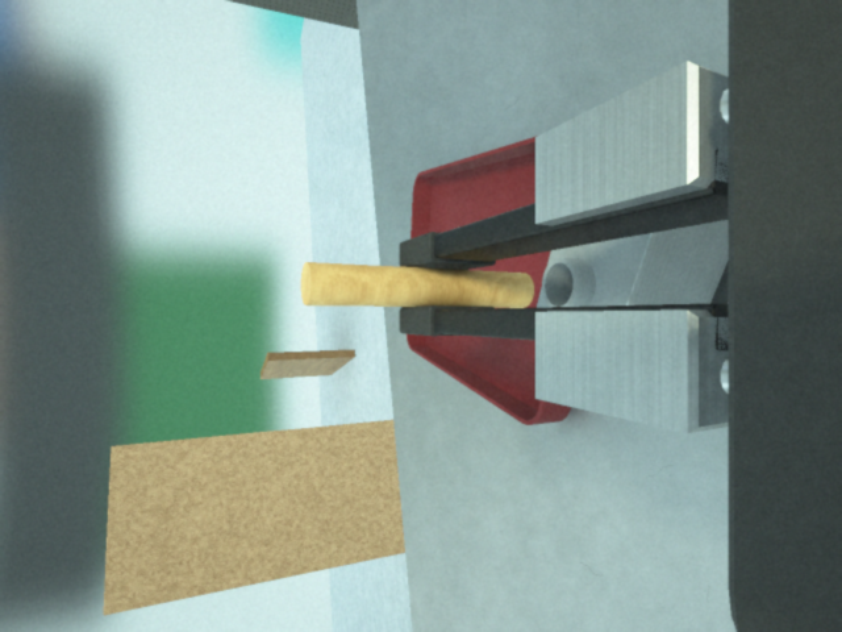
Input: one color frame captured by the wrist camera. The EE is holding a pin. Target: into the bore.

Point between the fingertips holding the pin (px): [430, 288]
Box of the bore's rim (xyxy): [544, 262, 573, 306]
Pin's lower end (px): [522, 290]
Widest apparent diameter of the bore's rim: 44 px
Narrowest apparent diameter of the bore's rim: 28 px
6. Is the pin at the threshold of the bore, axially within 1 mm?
No
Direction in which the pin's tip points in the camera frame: [0.89, 0.00, 0.45]
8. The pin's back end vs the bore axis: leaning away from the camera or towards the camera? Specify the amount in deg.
5 deg towards
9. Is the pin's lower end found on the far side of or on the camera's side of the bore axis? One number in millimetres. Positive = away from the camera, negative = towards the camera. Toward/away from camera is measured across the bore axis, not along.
8.9
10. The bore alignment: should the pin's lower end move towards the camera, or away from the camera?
Towards
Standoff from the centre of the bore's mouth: 9.1 mm
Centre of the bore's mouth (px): [558, 284]
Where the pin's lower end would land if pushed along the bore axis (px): [543, 290]
